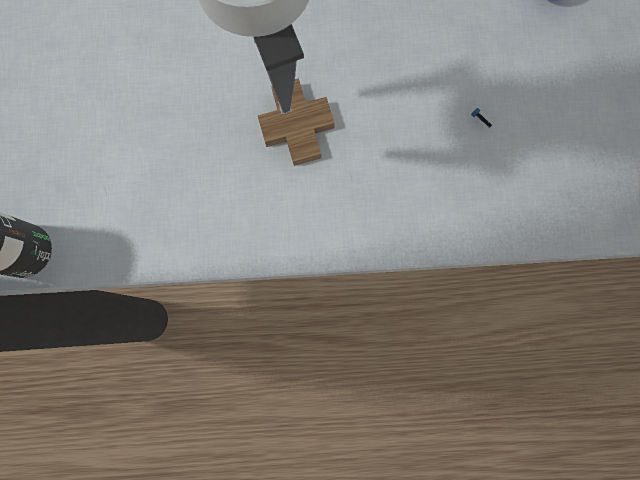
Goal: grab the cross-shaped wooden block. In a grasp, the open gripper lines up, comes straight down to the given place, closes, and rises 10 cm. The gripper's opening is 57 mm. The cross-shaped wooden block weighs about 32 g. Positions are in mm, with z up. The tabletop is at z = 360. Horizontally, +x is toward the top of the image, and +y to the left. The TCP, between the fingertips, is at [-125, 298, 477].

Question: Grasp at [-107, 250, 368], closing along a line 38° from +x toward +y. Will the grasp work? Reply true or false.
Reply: false
